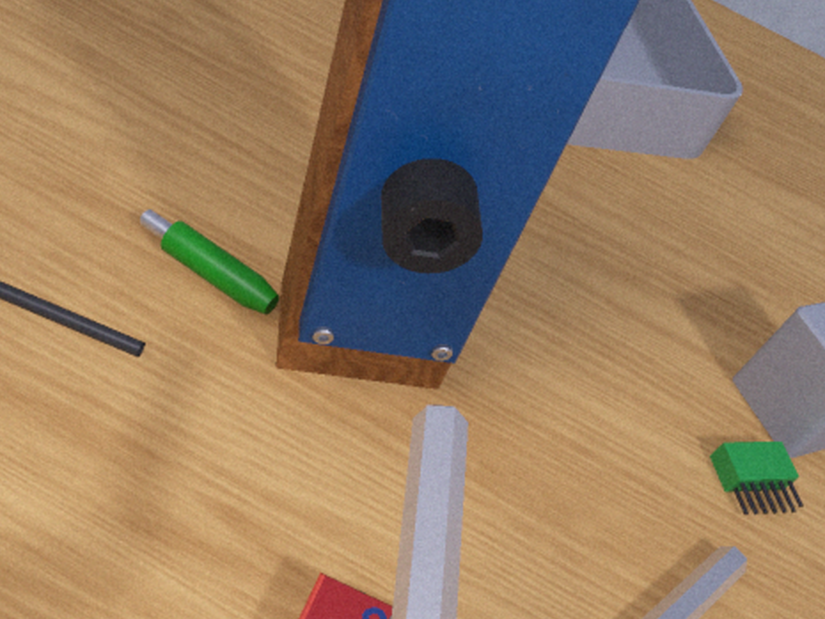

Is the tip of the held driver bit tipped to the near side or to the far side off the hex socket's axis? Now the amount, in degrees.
far side, 2.4 deg

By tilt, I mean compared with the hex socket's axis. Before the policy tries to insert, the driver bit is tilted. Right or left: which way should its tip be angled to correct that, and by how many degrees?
Left, 7.1 degrees

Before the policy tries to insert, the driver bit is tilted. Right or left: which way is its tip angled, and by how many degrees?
Right, 7.1 degrees

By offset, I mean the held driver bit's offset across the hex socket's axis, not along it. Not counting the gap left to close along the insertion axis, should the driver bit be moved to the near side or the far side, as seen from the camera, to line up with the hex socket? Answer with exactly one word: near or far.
far

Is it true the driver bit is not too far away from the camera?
Yes

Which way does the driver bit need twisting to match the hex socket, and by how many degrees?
Clockwise, 15.7°

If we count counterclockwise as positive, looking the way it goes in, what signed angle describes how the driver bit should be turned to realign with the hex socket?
-15.7°
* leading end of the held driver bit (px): (440, 417)
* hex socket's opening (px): (432, 238)
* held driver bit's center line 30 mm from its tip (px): (427, 578)
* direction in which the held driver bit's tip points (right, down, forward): [0.09, -0.78, 0.62]
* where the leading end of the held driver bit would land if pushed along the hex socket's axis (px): (427, 234)
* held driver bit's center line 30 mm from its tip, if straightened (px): (452, 581)
